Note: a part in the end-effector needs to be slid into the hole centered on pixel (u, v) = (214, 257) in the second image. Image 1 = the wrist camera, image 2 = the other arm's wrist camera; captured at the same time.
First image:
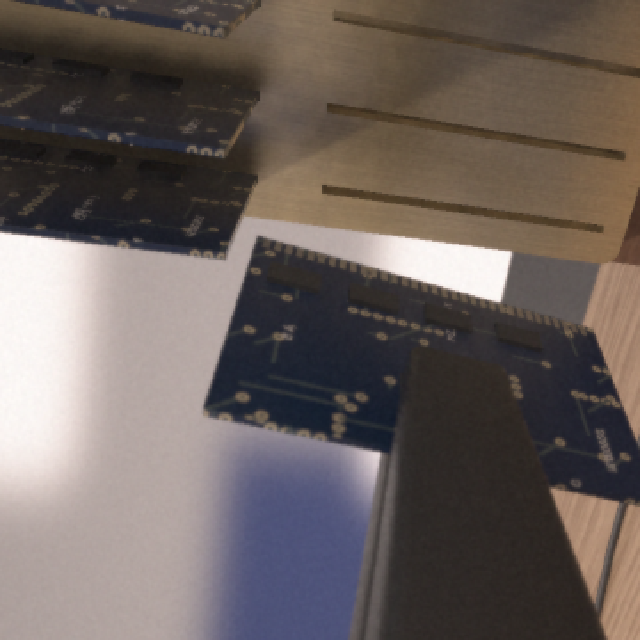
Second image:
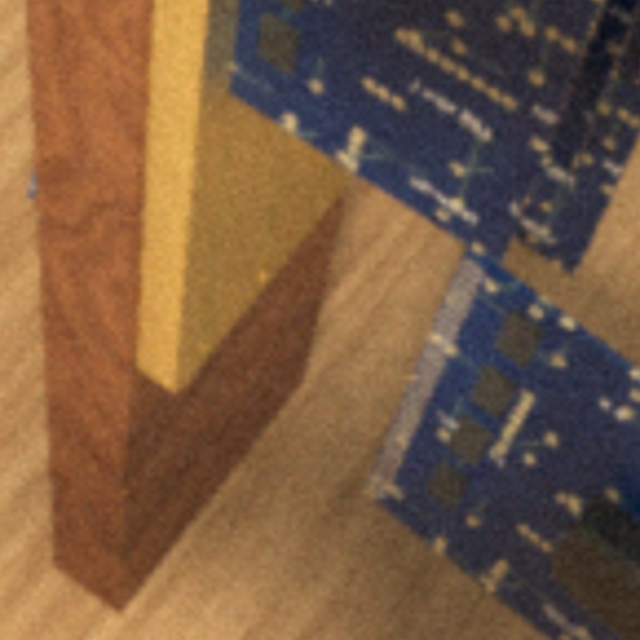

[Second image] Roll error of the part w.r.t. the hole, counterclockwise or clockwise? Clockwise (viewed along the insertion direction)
clockwise
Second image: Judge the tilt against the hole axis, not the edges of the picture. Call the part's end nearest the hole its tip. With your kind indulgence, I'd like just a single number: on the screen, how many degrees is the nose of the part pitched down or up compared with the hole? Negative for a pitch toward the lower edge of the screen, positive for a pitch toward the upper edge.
+4°
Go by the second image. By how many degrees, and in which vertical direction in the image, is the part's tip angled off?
4° up
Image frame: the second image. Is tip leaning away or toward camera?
away
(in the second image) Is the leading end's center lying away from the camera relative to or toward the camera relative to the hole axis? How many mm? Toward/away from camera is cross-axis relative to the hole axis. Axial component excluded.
toward, 11 mm
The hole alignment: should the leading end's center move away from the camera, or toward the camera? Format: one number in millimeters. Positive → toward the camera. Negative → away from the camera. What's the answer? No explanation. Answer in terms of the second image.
-11
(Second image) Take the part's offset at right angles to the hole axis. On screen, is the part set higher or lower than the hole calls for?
higher
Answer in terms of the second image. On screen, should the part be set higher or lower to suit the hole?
lower
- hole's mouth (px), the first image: [468, 210]
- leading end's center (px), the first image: [434, 287]
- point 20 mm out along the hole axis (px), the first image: [478, 240]
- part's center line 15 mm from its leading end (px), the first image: [438, 329]
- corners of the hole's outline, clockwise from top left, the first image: [326, 185], [602, 225], [599, 232], [325, 193]
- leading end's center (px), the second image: [411, 379]
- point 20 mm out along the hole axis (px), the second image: [315, 324]
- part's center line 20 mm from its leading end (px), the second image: [515, 459]
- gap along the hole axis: 39 mm
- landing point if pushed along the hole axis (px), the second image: [204, 241]
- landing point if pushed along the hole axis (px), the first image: [422, 219]
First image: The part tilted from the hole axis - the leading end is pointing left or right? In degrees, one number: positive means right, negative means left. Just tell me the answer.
3
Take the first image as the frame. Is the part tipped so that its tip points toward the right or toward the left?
Its tip points toward the right.
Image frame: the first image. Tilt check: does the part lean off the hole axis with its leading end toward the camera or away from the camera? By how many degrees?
toward, 4°
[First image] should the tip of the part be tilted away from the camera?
yes
